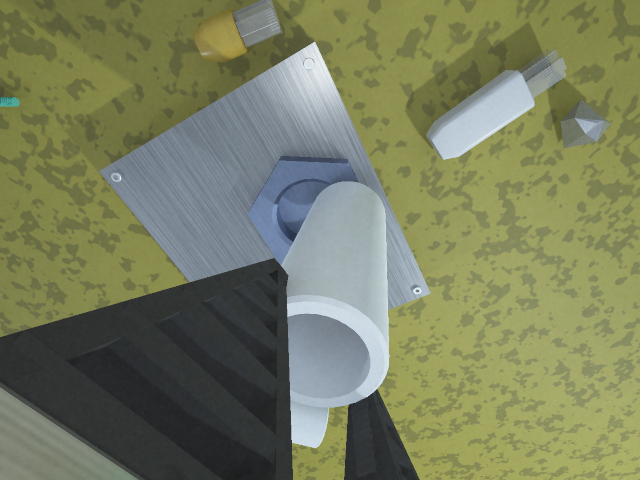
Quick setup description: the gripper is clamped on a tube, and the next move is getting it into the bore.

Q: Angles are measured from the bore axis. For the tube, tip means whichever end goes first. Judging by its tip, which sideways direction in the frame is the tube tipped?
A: Right
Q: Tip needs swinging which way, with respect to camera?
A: Toward the camera.
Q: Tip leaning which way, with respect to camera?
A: Away from the camera.
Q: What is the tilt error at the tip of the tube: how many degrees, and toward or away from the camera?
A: 1.7° away from the camera
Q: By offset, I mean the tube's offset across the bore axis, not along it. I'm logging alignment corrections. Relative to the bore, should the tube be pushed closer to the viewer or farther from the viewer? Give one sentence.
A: It should be pushed farther from the viewer.
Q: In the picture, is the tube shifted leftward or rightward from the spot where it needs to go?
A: It's shifted rightward.
